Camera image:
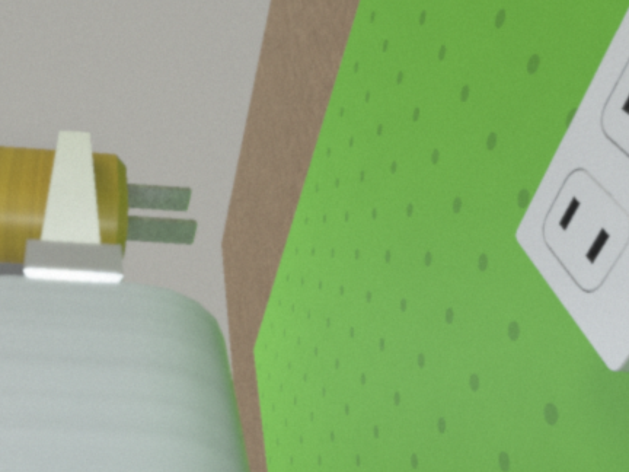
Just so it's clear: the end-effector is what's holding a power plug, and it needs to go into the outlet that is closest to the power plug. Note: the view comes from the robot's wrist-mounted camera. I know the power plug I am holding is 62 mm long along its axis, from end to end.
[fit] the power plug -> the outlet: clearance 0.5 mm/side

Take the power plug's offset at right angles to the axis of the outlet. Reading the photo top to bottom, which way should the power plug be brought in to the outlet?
Toward the top
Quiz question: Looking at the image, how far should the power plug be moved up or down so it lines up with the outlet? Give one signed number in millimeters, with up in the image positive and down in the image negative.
+1.3 mm
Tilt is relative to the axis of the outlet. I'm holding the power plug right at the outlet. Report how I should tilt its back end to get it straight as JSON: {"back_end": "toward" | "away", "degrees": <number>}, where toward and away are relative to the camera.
{"back_end": "away", "degrees": 5}
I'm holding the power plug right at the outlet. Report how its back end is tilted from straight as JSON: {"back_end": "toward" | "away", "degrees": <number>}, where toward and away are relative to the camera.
{"back_end": "toward", "degrees": 5}
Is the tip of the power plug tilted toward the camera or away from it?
away
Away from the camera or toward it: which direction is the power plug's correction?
Toward the camera.
